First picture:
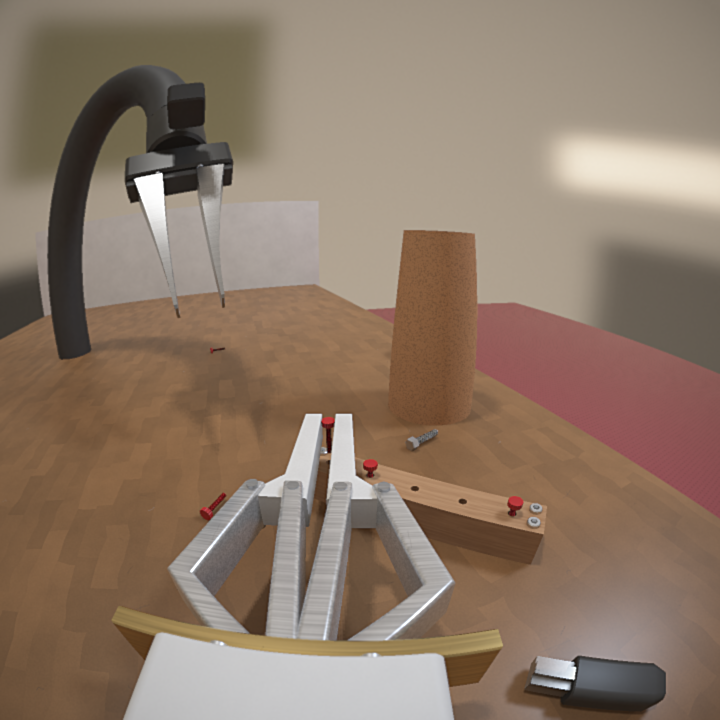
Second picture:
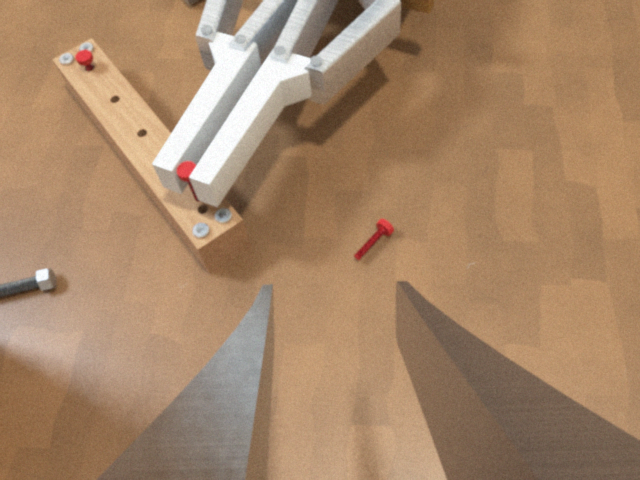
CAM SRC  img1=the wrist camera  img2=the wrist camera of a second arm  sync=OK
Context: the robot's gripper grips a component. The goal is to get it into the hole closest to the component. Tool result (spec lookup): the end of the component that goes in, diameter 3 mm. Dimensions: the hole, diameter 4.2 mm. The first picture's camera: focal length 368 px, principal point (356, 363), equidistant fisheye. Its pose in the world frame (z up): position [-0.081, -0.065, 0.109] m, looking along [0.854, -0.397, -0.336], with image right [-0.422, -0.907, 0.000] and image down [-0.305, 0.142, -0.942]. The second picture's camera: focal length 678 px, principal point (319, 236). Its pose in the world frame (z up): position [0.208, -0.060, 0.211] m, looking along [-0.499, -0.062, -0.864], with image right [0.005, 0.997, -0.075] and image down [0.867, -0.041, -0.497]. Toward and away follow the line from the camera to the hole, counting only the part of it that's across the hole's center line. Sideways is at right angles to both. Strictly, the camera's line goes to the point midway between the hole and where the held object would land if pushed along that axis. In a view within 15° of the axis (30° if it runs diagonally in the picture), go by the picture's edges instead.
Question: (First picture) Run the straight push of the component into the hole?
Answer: Yes. It's lined up and straight, so push it straight in.
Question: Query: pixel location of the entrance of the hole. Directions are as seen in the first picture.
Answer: (329, 462)
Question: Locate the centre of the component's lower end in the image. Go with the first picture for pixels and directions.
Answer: (329, 452)
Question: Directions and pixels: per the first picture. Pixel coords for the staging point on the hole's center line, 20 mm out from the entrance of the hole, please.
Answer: (328, 429)
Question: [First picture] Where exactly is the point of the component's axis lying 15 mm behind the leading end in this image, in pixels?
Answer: (328, 427)
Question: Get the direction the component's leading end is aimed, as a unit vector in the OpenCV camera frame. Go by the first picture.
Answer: [0.00, 0.94, 0.34]
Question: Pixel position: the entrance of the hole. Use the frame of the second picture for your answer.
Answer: (203, 209)
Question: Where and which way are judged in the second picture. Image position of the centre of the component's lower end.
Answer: (198, 198)
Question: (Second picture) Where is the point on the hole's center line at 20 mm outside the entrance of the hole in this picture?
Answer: (190, 179)
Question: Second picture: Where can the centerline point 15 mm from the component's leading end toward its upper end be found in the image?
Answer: (189, 175)
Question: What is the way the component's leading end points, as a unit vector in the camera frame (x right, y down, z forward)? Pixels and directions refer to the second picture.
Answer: [0.08, 0.50, 0.86]
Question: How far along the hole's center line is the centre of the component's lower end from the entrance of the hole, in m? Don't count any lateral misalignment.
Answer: 0.0067 m
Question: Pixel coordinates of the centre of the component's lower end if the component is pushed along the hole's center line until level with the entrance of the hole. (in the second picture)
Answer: (202, 208)
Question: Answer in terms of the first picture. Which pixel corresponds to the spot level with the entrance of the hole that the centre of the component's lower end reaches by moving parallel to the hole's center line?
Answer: (329, 462)
